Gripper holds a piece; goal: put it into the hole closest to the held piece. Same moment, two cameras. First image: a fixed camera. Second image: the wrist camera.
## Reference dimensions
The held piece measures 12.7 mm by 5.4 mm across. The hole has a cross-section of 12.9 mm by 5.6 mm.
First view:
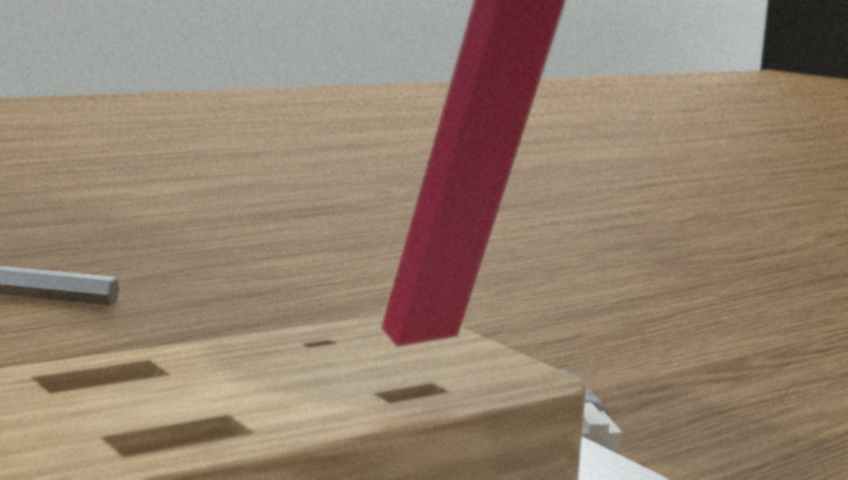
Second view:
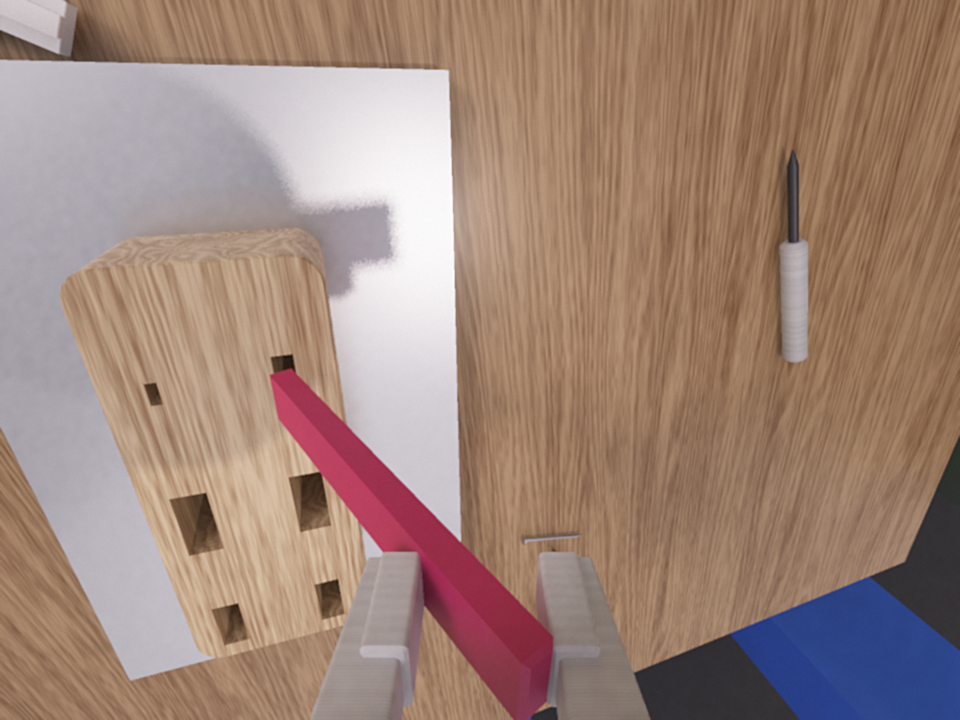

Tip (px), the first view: [418, 336]
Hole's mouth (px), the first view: [411, 392]
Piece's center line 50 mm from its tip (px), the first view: [496, 80]
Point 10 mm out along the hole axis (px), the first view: [414, 338]
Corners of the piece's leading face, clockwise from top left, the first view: [386, 334], [438, 325], [449, 337], [397, 347]
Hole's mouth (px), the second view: [285, 376]
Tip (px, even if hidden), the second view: [283, 392]
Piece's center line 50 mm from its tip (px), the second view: [380, 503]
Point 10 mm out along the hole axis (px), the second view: [284, 394]
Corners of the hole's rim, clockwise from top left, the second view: [270, 356], [292, 354], [300, 396], [279, 399]
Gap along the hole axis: 10.3 mm
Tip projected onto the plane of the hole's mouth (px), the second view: [285, 374]
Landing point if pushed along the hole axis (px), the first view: [415, 392]
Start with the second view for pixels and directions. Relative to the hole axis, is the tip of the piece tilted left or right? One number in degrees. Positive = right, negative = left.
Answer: -21.3
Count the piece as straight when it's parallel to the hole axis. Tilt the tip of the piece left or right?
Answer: Right
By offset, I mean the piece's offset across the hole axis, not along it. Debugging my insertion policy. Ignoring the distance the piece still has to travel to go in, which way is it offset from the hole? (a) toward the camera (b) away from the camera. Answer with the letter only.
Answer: a
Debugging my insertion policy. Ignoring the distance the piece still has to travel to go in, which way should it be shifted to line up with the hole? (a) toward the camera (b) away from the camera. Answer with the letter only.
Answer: b
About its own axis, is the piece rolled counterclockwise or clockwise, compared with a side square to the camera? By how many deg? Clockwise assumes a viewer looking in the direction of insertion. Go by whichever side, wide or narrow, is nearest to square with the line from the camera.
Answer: Clockwise, 24.5 degrees
